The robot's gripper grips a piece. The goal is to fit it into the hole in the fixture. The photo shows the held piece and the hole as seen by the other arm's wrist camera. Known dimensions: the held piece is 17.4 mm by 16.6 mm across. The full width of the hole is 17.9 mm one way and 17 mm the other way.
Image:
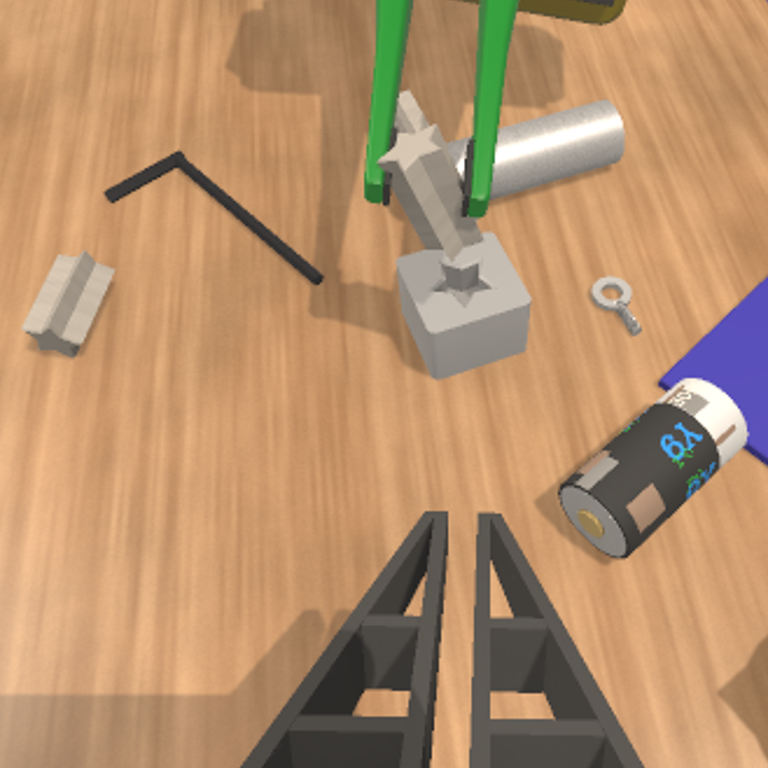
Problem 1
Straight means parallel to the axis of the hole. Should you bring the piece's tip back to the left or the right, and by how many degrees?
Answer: The left, 20°
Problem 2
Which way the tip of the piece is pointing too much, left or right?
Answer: It points too much to the right.
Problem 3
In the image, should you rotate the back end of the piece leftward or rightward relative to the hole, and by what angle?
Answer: Rightward, 20°
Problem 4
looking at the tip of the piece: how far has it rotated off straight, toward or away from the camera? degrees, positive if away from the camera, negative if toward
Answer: -4°
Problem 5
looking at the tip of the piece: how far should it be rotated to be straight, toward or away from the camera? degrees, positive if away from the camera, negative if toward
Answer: +4°
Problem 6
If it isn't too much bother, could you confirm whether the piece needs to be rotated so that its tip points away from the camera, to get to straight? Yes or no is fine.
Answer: Yes
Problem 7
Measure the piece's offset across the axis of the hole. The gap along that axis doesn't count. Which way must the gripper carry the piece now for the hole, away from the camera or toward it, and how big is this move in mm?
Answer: Away from the camera, 5.5 mm.
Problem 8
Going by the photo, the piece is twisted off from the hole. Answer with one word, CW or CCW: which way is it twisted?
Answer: CW
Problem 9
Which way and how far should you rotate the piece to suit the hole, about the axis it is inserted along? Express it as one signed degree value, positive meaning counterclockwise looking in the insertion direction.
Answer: +13°
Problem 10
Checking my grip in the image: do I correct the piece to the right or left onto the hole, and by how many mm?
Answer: Right, 1.2 mm
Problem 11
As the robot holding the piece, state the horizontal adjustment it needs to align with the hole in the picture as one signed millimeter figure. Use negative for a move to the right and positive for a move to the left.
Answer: -1.2 mm
